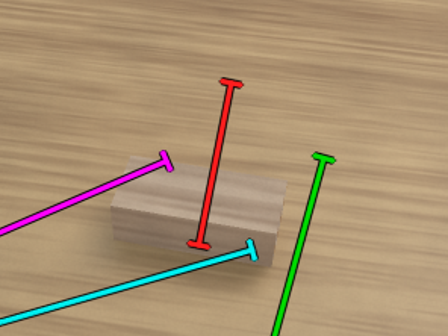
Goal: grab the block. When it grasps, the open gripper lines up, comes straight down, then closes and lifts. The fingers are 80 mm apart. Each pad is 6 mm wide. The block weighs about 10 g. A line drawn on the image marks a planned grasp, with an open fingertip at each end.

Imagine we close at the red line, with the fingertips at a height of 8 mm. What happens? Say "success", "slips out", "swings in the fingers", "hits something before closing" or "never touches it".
success
